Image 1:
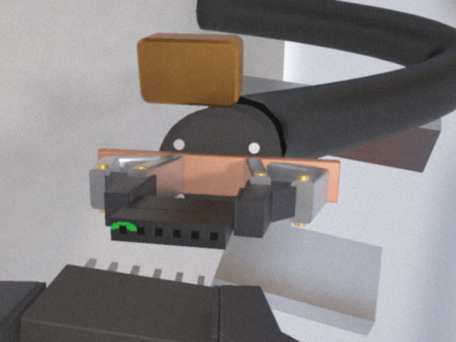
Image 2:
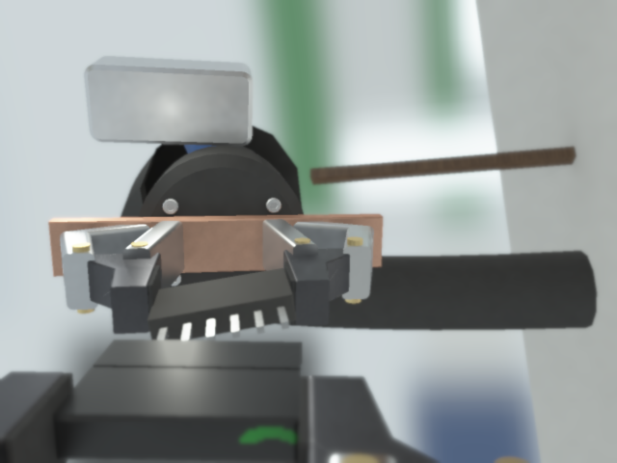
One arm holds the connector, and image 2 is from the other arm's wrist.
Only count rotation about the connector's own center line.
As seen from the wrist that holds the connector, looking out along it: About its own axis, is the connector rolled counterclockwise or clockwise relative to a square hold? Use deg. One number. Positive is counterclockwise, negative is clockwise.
-8
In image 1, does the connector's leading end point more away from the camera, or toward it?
away
